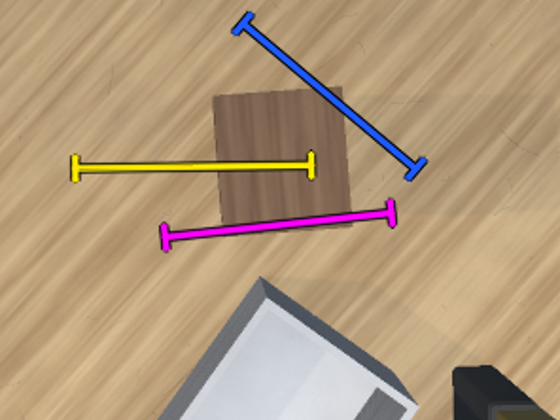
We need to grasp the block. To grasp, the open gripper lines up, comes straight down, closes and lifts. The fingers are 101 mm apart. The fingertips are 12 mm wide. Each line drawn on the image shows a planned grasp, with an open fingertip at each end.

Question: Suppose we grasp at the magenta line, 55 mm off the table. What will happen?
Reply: It's held firmly, and lifts cleanly.
